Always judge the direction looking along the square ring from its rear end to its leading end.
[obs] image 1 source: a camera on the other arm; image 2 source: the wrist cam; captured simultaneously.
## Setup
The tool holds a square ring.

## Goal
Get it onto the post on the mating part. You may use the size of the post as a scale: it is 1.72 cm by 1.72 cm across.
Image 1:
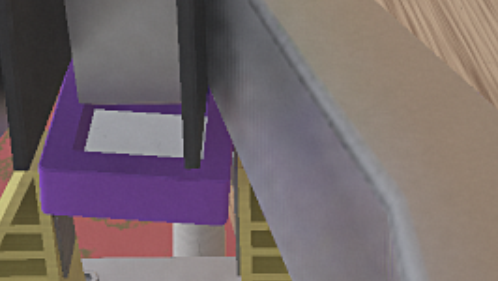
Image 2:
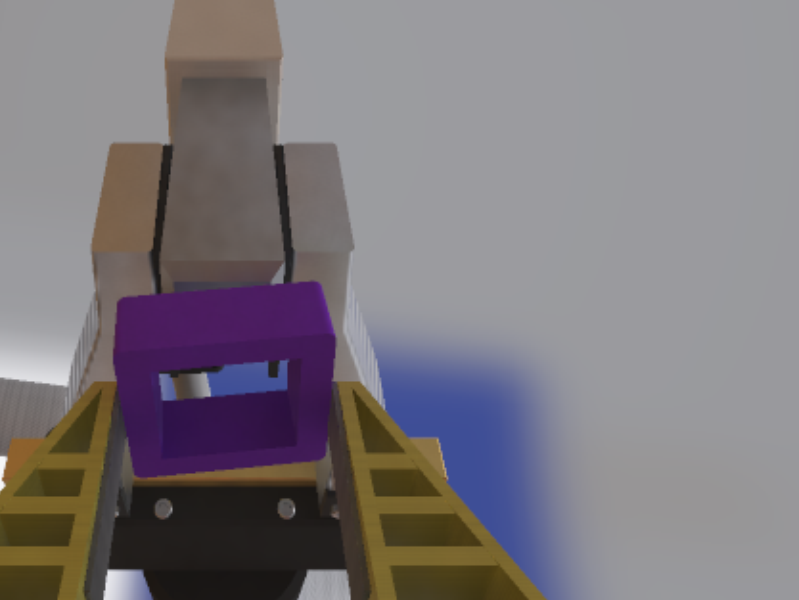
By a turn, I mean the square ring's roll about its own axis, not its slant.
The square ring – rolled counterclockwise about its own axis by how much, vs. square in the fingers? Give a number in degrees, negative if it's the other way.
2
